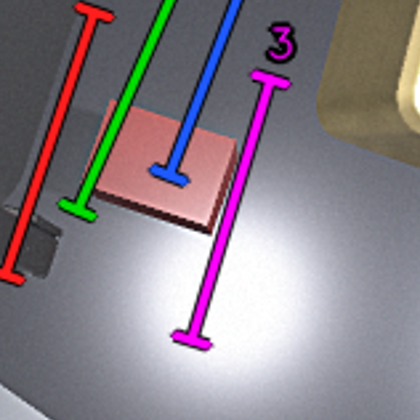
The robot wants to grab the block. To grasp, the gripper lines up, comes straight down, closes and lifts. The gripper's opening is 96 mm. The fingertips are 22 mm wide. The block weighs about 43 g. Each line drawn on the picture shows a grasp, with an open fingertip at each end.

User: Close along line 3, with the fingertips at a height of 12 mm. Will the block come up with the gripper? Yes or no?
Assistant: Yes
